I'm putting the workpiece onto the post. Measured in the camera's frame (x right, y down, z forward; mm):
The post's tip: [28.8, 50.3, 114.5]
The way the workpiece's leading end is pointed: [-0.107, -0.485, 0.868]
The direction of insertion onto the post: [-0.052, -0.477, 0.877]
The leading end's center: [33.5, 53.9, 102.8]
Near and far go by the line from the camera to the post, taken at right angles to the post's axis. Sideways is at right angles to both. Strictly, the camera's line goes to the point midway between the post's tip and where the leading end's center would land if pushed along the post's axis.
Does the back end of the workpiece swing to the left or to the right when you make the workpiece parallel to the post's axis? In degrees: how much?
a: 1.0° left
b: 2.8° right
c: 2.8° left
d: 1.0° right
c
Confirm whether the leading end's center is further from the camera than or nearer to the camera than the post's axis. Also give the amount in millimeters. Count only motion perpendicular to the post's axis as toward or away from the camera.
0.9 mm nearer
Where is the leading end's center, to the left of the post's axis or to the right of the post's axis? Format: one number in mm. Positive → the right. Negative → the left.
4.6
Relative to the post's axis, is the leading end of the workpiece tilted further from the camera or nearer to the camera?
nearer
